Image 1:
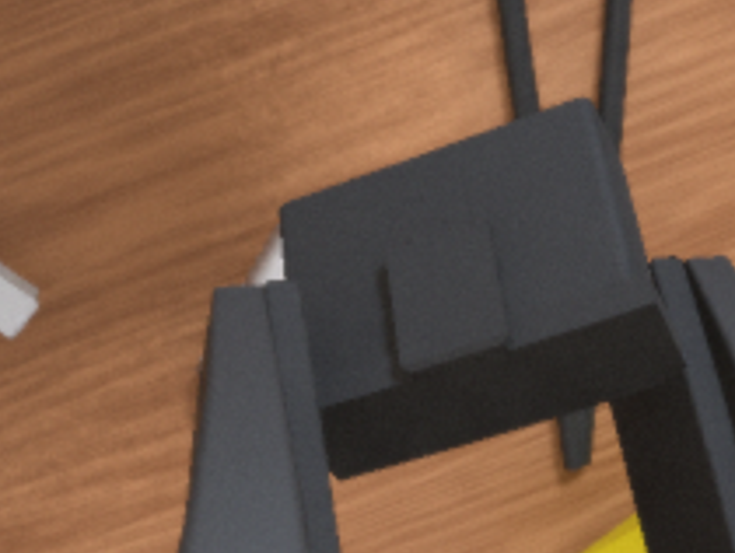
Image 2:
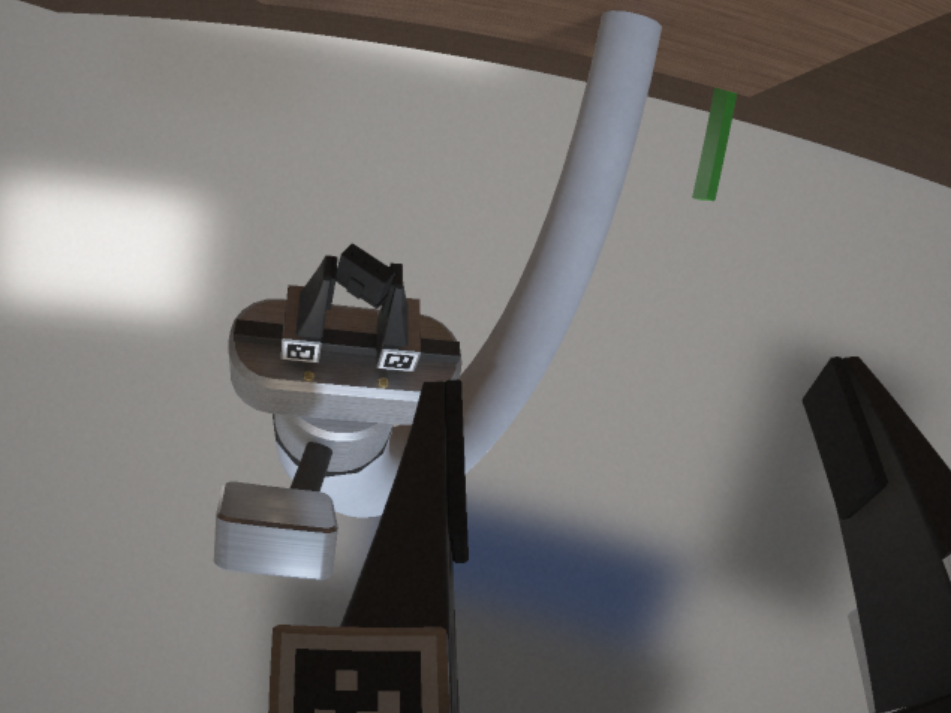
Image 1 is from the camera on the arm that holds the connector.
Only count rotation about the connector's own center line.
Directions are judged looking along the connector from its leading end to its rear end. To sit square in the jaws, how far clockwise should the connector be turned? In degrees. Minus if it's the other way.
-31.8
